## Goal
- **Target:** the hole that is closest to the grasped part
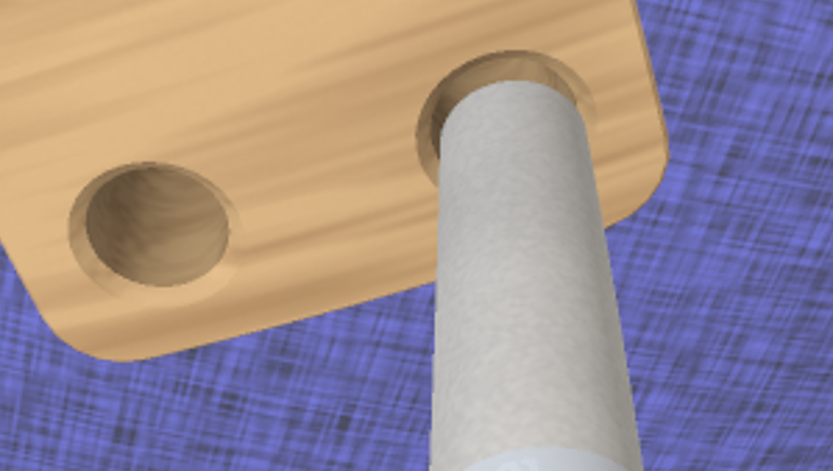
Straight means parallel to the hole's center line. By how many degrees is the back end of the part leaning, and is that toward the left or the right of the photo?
7°, toward the left.
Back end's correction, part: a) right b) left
a
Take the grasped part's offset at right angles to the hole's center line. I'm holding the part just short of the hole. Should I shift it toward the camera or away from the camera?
I should shift it away from the camera.
